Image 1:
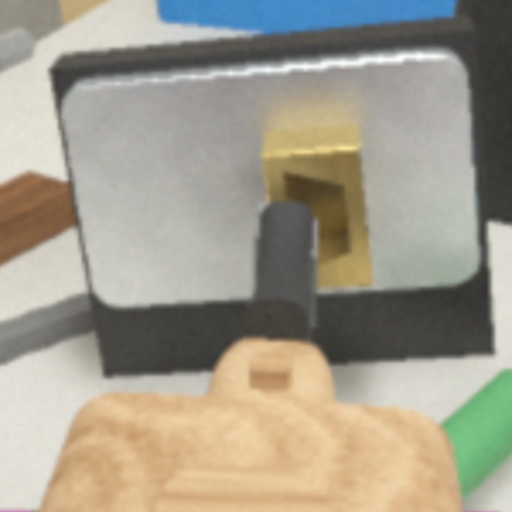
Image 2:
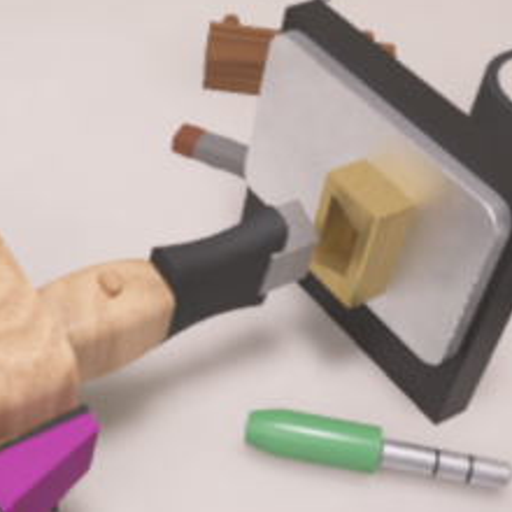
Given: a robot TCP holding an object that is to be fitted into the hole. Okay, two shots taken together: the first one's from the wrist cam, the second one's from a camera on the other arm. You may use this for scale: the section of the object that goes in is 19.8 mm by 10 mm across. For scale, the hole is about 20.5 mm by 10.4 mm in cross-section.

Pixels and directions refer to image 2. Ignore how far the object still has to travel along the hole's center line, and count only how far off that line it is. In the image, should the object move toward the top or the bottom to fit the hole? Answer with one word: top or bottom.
bottom
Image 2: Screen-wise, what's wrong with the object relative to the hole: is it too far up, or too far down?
It's too far up on the screen.
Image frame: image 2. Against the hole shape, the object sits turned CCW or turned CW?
CW
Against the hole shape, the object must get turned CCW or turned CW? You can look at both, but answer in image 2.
CCW
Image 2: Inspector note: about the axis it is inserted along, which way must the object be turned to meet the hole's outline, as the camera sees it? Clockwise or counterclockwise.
counterclockwise
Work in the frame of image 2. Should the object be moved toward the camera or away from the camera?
toward the camera
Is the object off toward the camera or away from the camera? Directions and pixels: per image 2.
away from the camera
